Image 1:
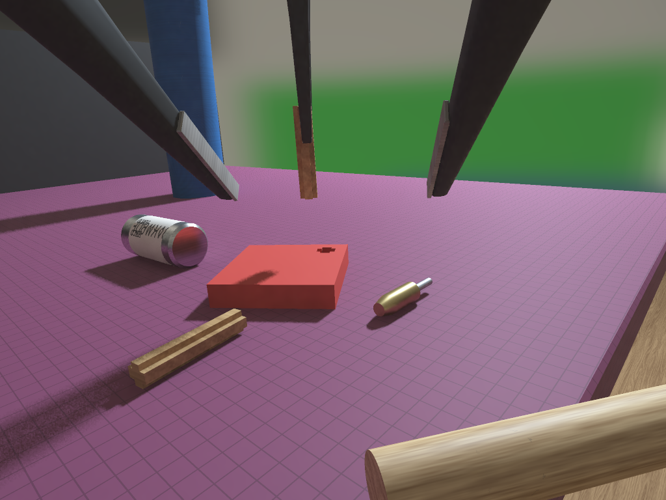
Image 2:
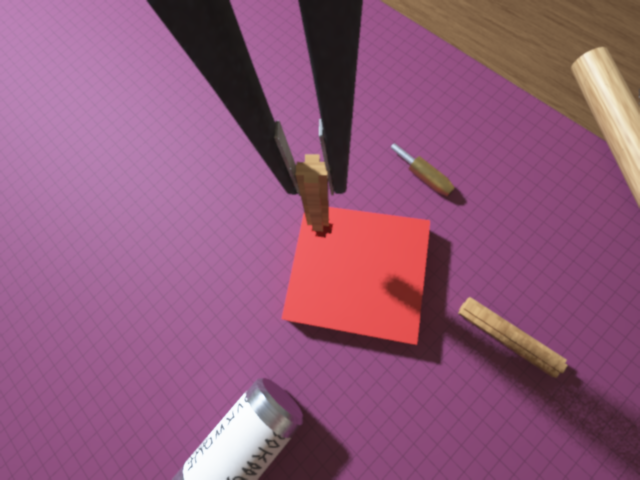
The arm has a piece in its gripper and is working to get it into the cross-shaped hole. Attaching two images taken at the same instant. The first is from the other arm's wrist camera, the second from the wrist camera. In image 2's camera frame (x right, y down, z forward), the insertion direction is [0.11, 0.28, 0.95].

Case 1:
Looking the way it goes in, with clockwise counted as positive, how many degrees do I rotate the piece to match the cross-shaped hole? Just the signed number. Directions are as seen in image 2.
+9

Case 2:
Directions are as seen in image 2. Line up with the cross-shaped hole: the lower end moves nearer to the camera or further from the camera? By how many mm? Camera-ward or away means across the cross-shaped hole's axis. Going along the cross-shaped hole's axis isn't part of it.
Further, 8.4 mm

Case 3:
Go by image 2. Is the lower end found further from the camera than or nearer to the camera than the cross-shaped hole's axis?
Nearer

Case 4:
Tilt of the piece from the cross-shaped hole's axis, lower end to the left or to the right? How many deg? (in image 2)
Left, 4°

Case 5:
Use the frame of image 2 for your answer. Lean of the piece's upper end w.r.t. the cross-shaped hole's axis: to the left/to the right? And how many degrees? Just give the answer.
Right, 4°

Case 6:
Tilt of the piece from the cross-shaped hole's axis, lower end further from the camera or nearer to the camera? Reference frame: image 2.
Further

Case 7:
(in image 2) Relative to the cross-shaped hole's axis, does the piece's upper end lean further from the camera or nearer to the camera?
Nearer
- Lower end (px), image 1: (309, 197)
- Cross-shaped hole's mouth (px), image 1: (325, 250)
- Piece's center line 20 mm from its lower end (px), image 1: (306, 164)
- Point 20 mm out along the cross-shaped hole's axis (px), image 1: (324, 219)
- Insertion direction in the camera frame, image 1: [0.05, 0.95, 0.30]
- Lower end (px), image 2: (318, 220)
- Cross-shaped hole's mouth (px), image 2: (322, 227)
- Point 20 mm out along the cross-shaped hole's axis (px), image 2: (318, 215)
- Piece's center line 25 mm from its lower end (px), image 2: (315, 200)
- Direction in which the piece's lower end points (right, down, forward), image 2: [0.04, 0.27, 0.96]
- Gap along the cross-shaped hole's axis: 34.5 mm
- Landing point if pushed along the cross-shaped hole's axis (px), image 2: (325, 241)
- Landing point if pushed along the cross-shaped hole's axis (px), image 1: (312, 251)

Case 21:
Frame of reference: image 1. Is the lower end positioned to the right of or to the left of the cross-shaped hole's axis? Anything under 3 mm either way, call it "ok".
Left

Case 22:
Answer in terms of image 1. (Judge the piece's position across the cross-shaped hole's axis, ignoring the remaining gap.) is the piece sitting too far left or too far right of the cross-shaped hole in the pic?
too far left
